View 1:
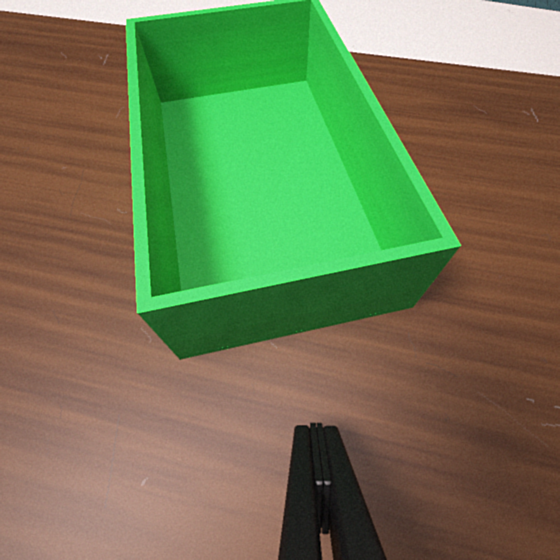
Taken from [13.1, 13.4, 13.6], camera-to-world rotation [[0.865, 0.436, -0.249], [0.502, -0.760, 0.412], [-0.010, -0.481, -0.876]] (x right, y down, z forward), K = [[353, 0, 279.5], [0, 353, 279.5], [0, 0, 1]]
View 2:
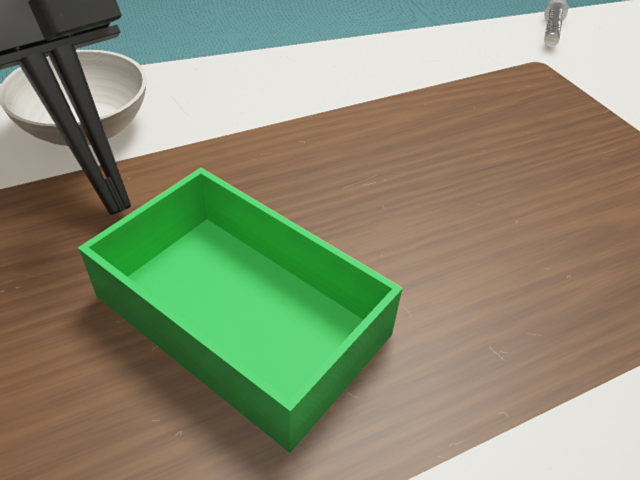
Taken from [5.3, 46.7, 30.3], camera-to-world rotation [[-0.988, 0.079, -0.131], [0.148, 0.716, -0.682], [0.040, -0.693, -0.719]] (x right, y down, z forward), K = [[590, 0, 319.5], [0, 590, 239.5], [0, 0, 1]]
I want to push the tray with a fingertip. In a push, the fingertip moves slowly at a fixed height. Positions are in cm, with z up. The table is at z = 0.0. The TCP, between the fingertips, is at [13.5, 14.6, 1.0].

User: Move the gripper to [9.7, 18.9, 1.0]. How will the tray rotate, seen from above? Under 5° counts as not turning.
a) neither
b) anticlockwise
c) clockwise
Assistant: a

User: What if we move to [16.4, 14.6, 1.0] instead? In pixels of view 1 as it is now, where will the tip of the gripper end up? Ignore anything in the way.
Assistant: [398, 495]

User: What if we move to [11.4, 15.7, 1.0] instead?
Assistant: [274, 380]

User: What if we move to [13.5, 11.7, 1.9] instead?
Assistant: [266, 544]

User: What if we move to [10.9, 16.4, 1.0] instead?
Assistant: [273, 356]
